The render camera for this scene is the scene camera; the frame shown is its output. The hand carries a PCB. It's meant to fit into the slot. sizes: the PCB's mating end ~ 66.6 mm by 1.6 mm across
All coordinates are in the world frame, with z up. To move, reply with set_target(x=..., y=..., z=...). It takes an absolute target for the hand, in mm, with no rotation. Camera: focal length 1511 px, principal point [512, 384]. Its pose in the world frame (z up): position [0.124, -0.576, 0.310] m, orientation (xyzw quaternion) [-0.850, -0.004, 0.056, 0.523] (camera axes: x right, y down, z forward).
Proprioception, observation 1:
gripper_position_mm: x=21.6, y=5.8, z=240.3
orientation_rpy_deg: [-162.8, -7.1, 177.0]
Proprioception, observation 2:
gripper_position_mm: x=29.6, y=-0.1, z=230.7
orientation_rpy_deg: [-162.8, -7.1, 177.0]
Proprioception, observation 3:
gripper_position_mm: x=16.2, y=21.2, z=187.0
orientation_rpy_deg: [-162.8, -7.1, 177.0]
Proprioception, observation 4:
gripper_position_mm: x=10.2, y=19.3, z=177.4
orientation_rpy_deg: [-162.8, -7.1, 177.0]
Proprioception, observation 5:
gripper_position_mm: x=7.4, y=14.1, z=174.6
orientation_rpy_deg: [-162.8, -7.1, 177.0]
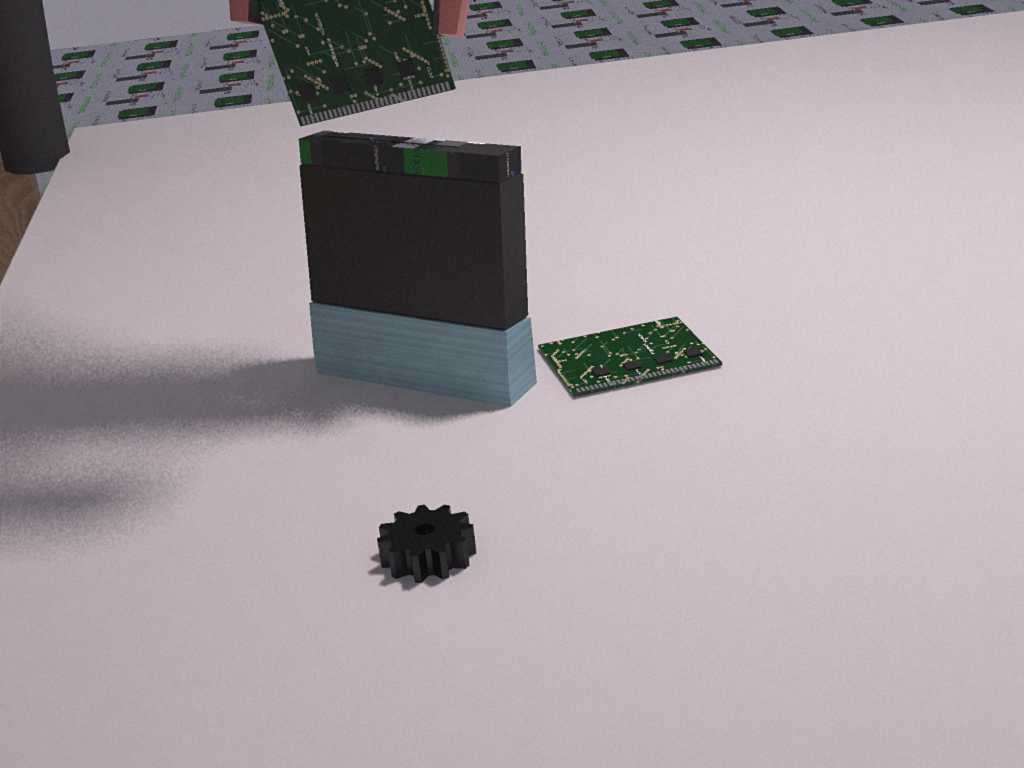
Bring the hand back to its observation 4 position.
set_target(x=10.2, y=19.3, z=177.4)
